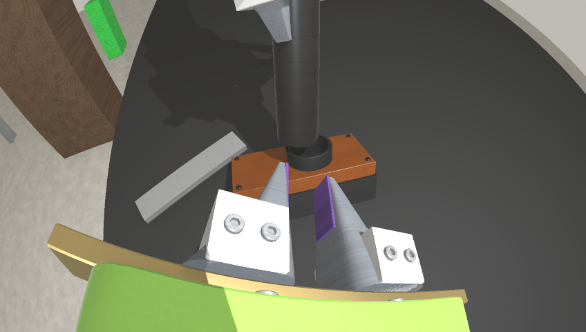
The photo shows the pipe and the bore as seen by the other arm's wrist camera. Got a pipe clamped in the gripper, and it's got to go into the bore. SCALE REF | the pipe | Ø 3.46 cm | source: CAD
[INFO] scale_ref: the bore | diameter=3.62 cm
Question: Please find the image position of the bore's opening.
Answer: (308, 144)
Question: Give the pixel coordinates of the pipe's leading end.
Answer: (297, 136)
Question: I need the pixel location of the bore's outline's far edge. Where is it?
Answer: (307, 135)
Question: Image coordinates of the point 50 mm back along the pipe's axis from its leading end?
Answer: (296, 80)
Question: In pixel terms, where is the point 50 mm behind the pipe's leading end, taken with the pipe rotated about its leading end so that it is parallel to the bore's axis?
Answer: (291, 80)
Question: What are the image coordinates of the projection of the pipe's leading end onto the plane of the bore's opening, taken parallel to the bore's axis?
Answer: (298, 144)
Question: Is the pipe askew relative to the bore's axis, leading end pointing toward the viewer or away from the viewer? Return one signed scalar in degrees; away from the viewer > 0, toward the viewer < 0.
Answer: 1
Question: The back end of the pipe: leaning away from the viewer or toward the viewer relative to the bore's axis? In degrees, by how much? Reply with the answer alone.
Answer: toward, 1 degree
